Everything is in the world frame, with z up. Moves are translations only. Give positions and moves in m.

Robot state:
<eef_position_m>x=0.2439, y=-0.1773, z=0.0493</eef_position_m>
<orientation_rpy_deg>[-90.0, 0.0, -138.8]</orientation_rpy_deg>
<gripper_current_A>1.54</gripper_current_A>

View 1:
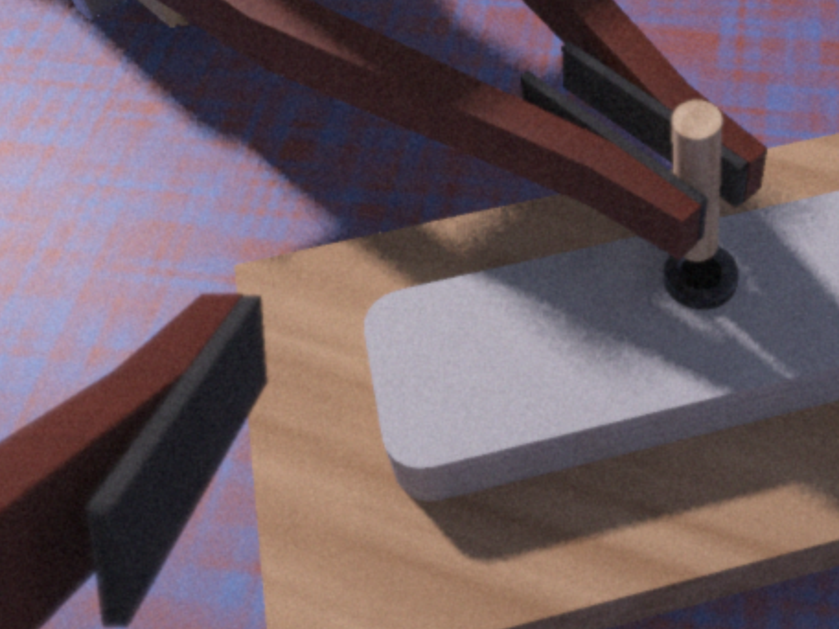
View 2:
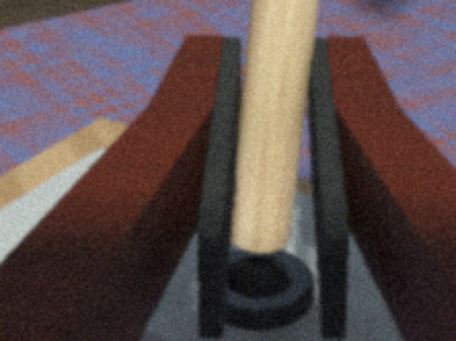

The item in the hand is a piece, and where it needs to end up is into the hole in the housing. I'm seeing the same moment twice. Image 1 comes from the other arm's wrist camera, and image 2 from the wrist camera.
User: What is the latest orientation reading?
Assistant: [-90.0, 0.0, -138.8]
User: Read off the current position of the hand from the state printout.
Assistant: x=0.2439, y=-0.1773, z=0.0493
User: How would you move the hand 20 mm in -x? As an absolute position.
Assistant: x=0.2239, y=-0.1773, z=0.0493
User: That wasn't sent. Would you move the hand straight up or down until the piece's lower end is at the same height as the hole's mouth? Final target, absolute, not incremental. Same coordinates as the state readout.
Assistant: x=0.2439, y=-0.1773, z=0.0430
